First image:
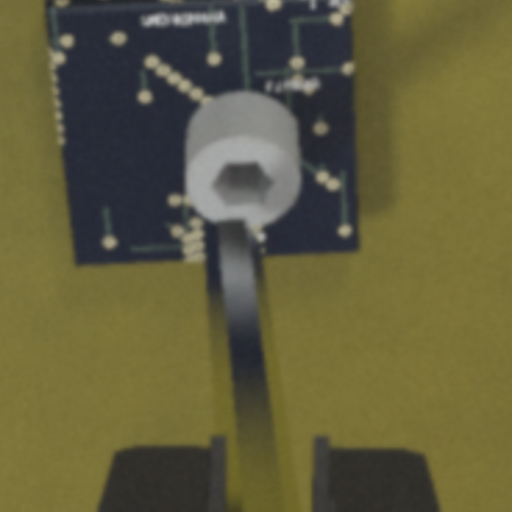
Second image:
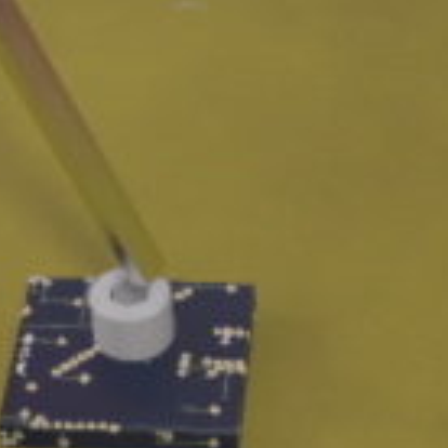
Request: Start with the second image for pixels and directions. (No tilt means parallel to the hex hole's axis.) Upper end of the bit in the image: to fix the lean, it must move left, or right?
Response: right
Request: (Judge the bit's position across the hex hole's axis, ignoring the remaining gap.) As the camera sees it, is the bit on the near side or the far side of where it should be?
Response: the near side
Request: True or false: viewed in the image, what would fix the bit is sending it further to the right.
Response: False
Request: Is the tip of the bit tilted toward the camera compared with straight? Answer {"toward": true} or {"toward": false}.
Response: {"toward": true}
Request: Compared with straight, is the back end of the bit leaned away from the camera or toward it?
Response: Away from the camera
